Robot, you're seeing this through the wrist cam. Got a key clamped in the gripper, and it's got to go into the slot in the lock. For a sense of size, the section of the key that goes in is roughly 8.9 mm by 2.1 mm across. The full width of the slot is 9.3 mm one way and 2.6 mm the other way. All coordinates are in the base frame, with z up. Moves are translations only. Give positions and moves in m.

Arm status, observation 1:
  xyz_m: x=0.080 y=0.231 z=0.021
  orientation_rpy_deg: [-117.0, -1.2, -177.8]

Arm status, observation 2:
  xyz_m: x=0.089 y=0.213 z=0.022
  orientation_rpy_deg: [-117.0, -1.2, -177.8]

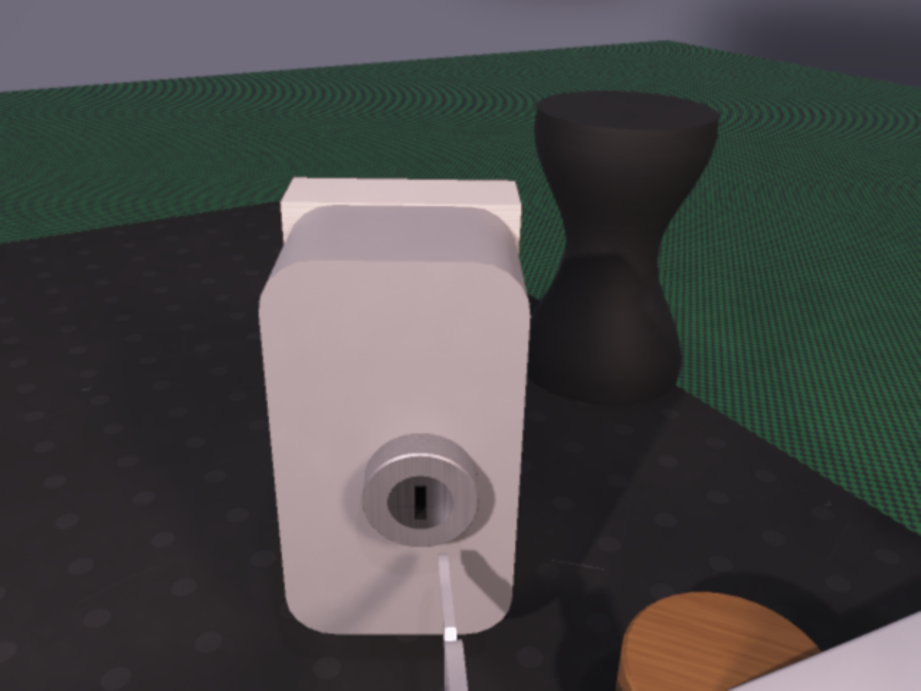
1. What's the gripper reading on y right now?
0.213
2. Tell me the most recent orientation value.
[-117.0, -1.2, -177.8]
